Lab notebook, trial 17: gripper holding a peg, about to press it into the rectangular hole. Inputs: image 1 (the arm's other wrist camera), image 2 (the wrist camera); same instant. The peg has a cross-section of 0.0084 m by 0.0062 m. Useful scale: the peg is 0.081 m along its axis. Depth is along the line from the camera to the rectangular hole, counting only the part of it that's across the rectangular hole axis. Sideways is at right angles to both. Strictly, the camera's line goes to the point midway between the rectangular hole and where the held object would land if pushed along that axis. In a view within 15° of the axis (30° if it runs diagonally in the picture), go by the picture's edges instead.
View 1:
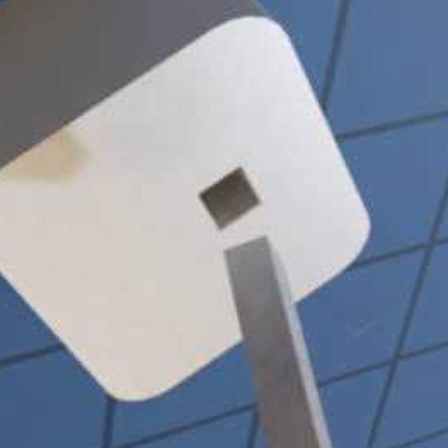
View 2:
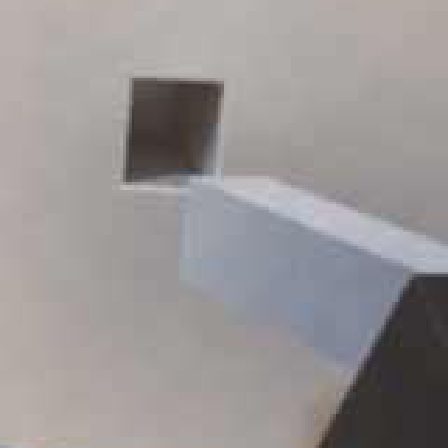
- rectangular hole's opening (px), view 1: (230, 199)
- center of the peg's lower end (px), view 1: (254, 258)
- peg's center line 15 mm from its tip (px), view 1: (277, 354)
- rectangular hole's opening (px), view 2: (173, 134)
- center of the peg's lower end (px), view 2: (222, 228)
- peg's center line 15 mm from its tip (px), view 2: (322, 273)
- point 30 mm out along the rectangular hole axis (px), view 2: (223, 205)
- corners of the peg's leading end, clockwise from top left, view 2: (189, 176), (266, 177), (255, 279), (179, 279)
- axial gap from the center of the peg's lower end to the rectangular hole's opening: 15 mm
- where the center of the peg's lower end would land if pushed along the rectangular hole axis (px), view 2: (197, 191)
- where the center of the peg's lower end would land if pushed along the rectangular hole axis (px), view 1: (205, 190)
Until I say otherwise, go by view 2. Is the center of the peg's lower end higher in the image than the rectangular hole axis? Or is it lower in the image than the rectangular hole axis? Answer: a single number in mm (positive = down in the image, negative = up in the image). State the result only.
5
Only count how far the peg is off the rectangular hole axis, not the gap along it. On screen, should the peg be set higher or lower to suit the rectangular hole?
higher
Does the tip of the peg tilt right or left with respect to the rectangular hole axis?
left
